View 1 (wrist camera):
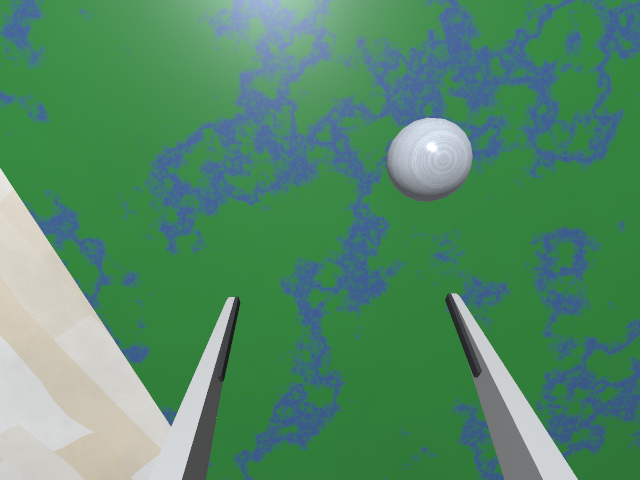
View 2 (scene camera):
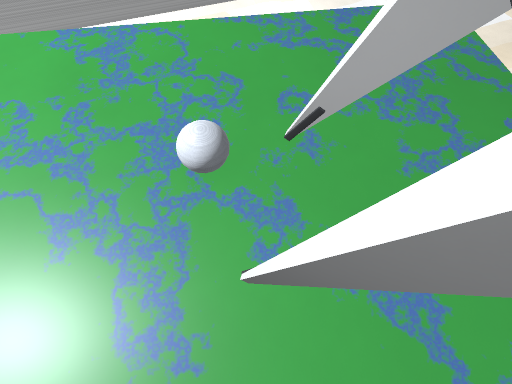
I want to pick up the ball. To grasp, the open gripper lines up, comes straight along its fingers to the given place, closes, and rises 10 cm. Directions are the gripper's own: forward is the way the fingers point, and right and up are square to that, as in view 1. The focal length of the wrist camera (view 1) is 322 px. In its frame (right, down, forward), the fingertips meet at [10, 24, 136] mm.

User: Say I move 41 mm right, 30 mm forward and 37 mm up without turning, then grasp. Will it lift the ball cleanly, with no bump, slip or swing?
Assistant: No.

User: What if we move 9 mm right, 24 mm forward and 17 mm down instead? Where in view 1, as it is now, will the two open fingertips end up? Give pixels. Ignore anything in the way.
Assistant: [271, 281] and [441, 279]
